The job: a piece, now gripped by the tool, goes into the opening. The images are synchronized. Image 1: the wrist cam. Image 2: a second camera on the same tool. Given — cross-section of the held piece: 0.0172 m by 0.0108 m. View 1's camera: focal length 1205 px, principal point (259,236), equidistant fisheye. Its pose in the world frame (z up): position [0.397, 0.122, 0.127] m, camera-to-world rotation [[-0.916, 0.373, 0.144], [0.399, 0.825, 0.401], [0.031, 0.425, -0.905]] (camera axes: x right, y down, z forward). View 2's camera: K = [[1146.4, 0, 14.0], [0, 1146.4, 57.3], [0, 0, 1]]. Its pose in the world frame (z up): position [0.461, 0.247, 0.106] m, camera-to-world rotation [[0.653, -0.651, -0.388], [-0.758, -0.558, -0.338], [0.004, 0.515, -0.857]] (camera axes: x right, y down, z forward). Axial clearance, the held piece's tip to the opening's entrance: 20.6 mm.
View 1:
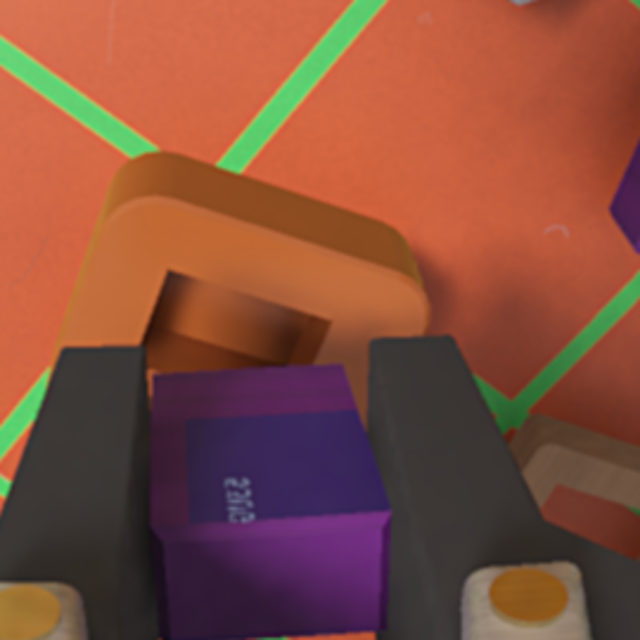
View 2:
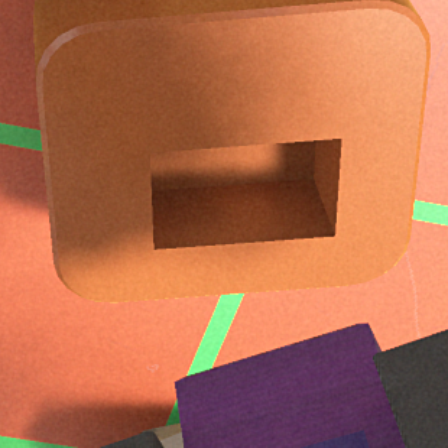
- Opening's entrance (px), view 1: (231,342)
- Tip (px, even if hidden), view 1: (248,418)
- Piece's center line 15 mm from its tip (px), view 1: (261,501)
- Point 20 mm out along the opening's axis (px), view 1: (233,449)
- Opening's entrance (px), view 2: (244,195)
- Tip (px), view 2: (287,378)
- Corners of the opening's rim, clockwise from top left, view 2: (150,153), (342,138), (335,236), (153,249)
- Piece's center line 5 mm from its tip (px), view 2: (298,428)
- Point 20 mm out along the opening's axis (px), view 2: (285,338)
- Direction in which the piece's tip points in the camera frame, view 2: [-0.01, -0.62, 0.79]
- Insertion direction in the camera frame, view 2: [0.00, -0.51, 0.86]
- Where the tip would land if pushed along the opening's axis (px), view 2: (245,227)
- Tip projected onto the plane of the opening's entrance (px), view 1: (244,310)
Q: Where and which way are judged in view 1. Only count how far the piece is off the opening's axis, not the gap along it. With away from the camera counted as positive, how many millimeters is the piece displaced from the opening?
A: -3.9 mm
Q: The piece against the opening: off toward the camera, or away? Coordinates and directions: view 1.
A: toward the camera
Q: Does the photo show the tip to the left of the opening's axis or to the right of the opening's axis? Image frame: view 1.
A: Right
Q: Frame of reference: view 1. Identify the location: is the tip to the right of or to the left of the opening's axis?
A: Right
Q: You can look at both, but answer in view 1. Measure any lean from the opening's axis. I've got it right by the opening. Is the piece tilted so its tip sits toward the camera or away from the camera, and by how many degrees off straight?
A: Tip away from the camera, 6.7°
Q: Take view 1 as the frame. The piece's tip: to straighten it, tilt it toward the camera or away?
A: Toward, by 6.7°.
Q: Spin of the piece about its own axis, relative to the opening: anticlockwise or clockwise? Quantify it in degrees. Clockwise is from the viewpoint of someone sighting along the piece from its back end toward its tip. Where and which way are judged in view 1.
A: 21.5 degrees anticlockwise
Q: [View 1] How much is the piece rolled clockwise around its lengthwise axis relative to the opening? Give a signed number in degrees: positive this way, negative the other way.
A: -21.5
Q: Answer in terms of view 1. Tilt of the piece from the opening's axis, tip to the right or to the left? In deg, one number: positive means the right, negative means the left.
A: -2.8
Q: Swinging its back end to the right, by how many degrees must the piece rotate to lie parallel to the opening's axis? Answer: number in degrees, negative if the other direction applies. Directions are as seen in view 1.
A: -2.8
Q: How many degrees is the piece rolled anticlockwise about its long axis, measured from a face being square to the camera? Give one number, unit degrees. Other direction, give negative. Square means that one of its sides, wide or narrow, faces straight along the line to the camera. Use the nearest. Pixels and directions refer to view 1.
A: -6.0
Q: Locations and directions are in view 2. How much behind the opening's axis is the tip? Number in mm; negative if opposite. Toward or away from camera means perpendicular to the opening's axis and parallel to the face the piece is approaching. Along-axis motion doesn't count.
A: 4.1
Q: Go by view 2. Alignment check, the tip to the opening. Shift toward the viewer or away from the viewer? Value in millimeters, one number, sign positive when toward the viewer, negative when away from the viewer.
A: 4.1
